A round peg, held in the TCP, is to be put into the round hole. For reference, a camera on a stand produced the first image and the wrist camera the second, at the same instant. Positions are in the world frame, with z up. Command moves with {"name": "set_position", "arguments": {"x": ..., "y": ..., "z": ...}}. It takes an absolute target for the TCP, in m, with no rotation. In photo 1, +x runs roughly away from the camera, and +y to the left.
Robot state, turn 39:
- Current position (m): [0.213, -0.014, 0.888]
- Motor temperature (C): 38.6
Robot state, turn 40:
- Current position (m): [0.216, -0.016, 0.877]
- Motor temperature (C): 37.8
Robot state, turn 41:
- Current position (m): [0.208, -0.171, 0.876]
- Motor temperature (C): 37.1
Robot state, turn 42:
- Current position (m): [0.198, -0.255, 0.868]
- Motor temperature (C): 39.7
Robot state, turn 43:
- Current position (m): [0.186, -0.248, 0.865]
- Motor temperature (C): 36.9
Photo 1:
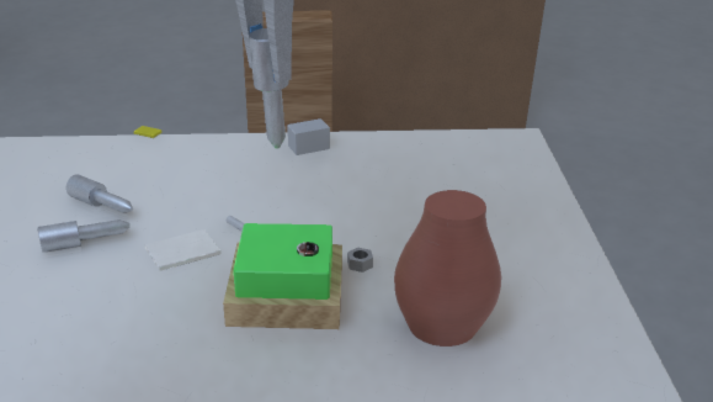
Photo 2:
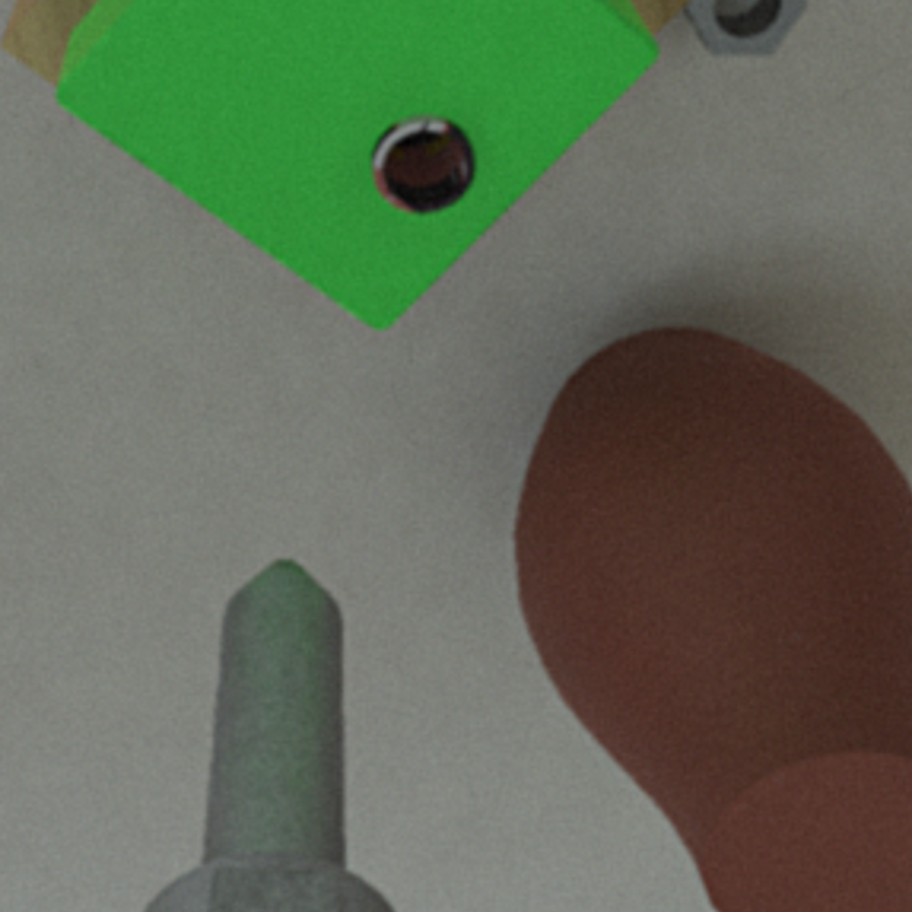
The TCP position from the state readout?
[0.186, -0.248, 0.865]
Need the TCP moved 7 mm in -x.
{"name": "set_position", "arguments": {"x": 0.179, "y": -0.248, "z": 0.865}}
